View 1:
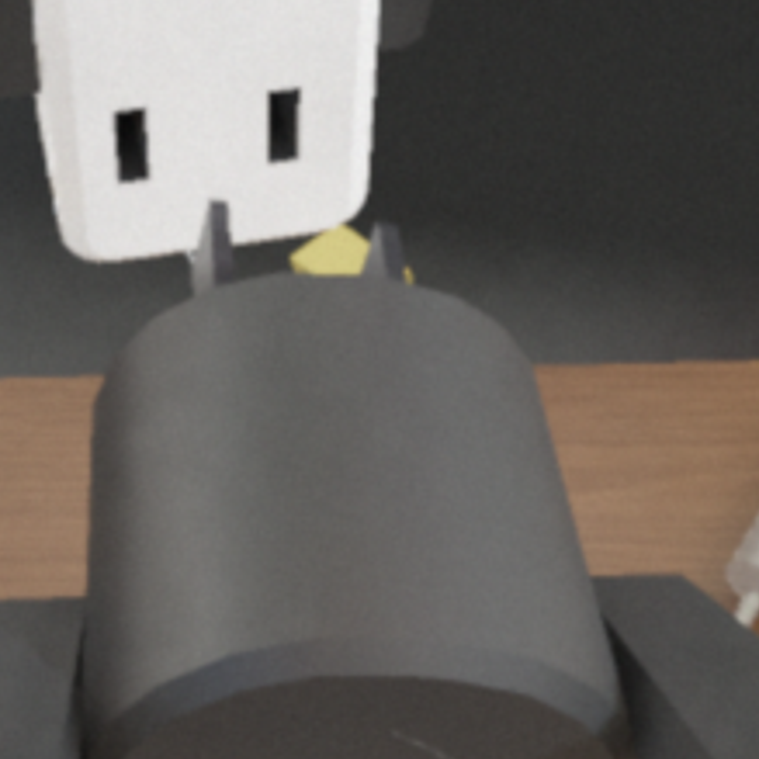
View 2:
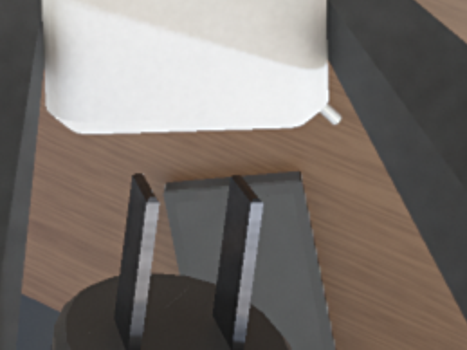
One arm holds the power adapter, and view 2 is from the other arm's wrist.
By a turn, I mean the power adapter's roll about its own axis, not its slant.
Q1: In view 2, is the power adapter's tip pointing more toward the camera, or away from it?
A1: Toward

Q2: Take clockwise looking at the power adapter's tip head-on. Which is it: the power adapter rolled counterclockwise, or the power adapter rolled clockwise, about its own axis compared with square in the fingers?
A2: Counterclockwise

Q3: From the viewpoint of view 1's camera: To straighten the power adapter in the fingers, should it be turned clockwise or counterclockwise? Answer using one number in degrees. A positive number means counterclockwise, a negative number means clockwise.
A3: 13

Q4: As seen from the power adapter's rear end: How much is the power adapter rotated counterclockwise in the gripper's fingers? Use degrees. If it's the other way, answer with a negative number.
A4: -13

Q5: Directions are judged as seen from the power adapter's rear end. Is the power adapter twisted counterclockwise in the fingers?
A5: No
